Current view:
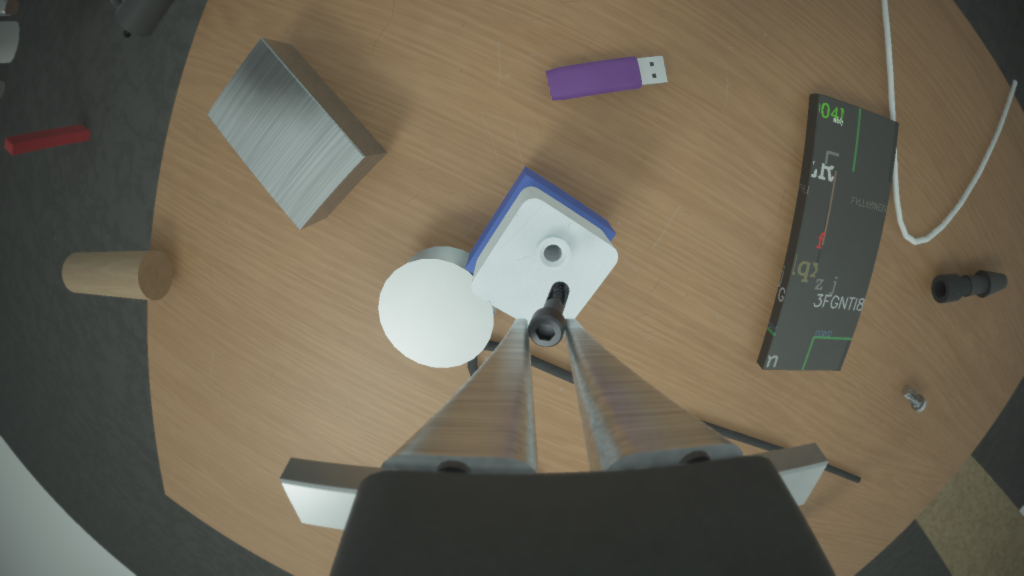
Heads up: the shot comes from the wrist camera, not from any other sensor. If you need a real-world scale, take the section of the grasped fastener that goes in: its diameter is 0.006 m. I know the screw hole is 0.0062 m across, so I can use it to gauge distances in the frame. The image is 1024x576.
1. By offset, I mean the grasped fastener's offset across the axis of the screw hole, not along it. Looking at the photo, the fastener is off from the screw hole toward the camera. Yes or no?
No
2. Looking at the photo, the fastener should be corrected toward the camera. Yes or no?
Yes
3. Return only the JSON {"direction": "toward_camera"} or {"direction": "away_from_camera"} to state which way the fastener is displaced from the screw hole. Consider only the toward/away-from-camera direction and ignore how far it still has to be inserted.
{"direction": "away_from_camera"}
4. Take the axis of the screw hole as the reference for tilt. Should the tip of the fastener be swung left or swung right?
It should be swung left.
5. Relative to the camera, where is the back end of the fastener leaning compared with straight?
Toward the camera
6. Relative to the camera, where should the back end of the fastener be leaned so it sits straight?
Away from the camera
